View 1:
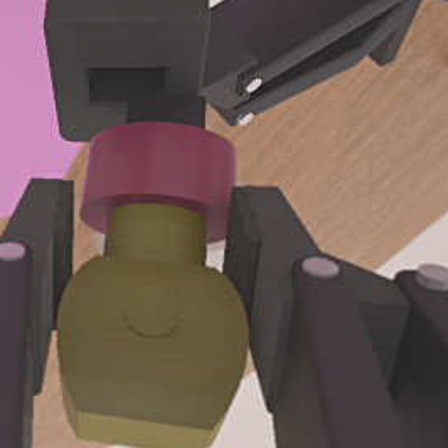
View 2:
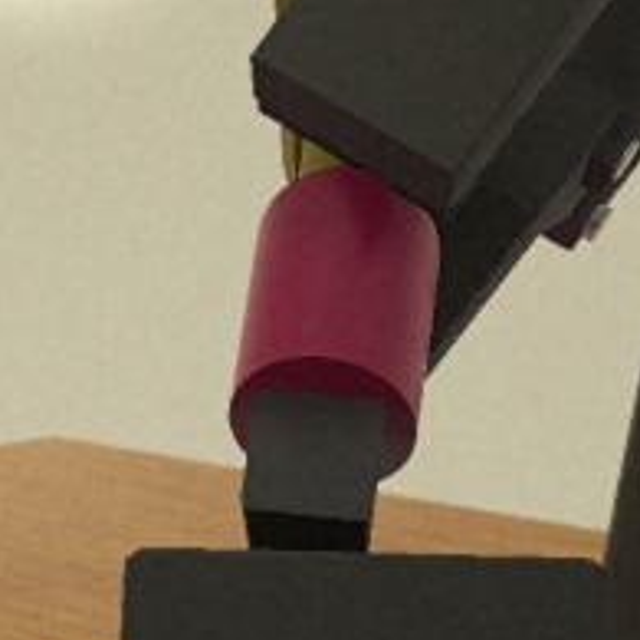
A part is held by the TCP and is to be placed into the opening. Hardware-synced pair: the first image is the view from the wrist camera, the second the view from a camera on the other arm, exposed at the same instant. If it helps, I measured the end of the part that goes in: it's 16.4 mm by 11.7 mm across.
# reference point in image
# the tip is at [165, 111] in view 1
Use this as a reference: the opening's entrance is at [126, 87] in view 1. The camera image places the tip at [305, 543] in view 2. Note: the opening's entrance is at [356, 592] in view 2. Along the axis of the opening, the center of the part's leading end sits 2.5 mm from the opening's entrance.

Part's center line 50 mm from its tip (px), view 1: [150, 312]
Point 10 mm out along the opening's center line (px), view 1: [125, 124]
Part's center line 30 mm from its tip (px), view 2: [346, 257]
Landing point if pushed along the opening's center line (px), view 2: [304, 569]
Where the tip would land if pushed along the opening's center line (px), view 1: [165, 102]
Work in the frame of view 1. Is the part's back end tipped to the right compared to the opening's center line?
No
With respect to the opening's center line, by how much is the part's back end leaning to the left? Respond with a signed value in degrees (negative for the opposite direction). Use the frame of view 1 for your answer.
3
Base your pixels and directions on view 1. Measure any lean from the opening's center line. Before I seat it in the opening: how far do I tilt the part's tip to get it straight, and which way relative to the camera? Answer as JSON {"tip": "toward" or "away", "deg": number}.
{"tip": "toward", "deg": 6}
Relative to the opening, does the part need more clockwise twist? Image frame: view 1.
No.
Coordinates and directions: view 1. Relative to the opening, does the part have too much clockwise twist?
Yes.
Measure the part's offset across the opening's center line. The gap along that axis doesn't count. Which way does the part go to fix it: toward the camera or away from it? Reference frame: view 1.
Toward the camera, 5.3 mm.
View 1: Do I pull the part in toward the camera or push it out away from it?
Pull it in toward the camera, 5.3 mm.
